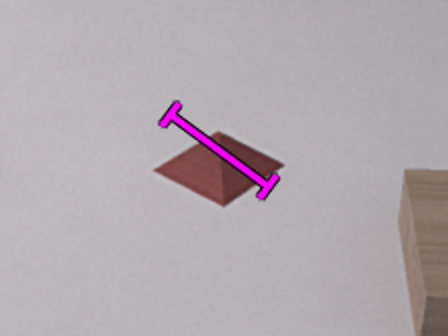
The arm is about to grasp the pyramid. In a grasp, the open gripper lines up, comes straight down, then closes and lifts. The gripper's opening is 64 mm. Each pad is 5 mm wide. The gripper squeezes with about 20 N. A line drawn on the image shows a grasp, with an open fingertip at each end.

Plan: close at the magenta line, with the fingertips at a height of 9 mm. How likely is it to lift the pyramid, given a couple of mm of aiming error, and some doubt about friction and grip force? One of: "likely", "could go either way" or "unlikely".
unlikely
